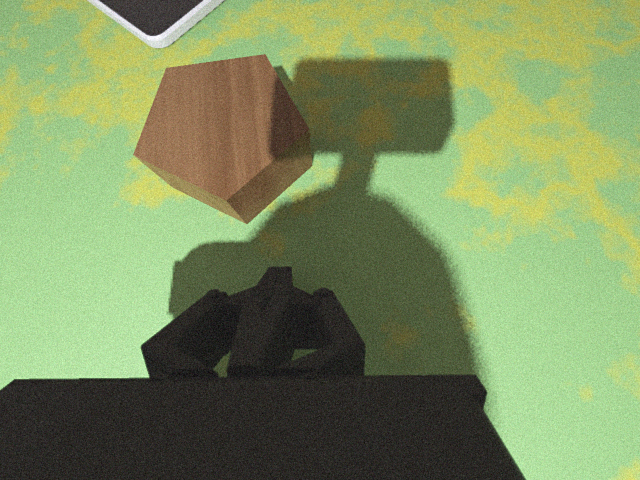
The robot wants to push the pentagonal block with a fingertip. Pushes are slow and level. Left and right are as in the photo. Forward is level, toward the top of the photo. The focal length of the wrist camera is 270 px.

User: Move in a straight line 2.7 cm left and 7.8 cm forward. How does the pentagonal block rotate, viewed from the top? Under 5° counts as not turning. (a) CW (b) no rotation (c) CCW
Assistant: b

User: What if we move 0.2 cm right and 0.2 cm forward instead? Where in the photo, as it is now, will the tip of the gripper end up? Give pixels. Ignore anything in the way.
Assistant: (285, 280)
